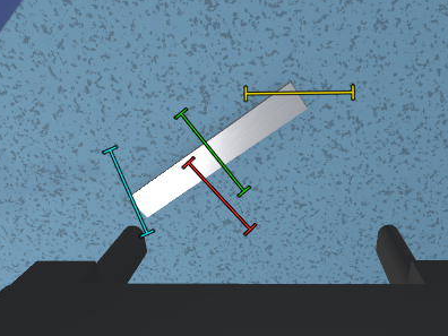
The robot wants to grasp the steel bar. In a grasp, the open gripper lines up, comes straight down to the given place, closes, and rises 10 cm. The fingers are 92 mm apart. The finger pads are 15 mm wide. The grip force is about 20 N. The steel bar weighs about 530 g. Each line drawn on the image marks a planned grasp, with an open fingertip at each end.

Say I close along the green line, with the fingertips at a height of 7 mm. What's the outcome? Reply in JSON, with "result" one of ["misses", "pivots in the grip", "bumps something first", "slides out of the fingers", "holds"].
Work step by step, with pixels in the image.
Open fingertips: [181, 113] and [244, 191]
Way in: clear.
The fingers overlap it by 7 mm from their tips.
Width at the pads: 25 mm
Once gripped, the pads press on it head-on.
Weight: about 530 g
Center of mass: [214, 153], 1 mm horizontally from the middle of where it's gripped
The pads can hold that.
Answer: {"result": "holds"}
